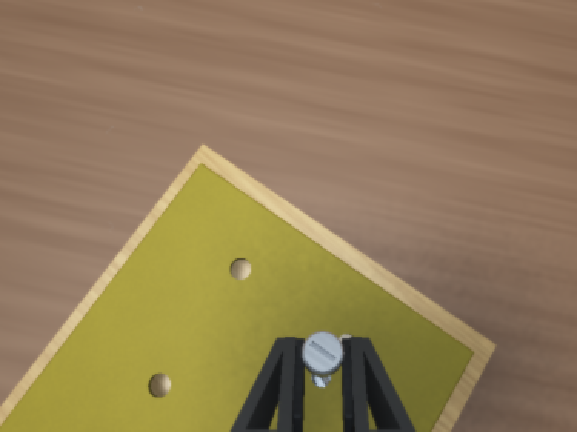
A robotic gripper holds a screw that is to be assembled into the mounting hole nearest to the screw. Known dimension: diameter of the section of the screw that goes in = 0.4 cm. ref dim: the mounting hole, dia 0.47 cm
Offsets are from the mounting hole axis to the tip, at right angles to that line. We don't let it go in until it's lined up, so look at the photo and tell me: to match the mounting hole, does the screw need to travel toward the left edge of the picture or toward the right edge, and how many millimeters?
Toward the right edge, 5.8 mm
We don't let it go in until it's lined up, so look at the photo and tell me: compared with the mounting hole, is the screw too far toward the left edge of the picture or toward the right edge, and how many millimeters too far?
Toward the left edge, 5.8 mm
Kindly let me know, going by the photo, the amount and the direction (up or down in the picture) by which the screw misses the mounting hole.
Down, 6.1 mm
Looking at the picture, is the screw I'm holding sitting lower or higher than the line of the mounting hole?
lower
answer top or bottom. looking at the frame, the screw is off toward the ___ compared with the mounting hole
bottom
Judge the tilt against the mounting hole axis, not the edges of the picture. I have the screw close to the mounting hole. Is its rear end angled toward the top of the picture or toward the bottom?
Top
